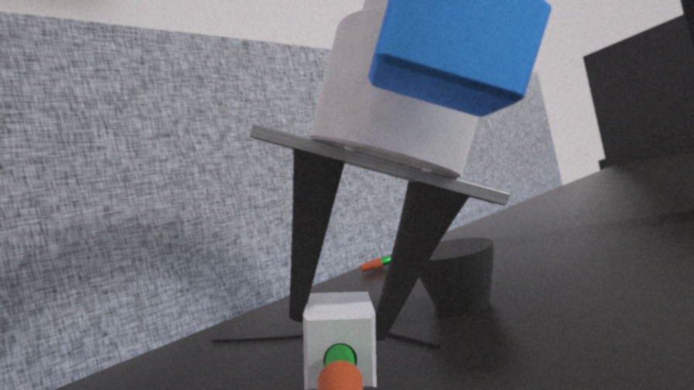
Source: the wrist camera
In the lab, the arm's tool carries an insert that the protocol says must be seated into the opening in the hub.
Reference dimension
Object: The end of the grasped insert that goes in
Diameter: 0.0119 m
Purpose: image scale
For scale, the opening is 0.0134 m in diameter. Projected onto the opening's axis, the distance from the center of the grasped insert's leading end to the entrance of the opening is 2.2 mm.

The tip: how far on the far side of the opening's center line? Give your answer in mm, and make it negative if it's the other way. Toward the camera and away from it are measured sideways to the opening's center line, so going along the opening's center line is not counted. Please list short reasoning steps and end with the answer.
Tip at (339,358), opening at (340,360)
Gap along the axis ≈ 2.2 mm
Pushed straight in, it lands at (339,355)
Its miss has a component of 4.6 px towards the camera
Scale that way ≈ 2.37 px/mm
Offset = 4.6 / 2.37 = 1.9 mm
Answer: -1.9
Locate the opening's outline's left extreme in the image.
(324,360)
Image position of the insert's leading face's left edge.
(326,358)
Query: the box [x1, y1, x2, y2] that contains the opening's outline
[324, 344, 355, 375]
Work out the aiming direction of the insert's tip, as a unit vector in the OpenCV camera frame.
[-0.04, 0.01, 1.00]
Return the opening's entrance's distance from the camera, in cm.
14.9 cm
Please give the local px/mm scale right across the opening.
2.4
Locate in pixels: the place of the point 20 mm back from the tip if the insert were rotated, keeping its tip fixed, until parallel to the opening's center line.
(340,386)
